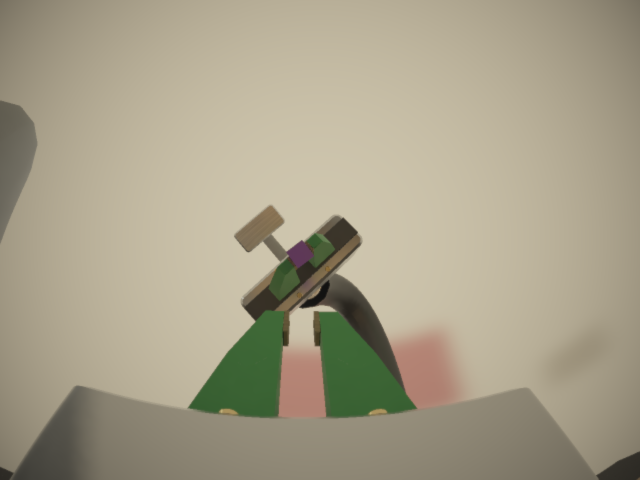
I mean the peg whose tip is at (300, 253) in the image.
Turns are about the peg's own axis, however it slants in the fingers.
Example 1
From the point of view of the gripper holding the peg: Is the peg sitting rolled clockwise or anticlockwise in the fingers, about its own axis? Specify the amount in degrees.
Anticlockwise, 5°
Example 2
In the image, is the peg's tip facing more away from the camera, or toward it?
Toward
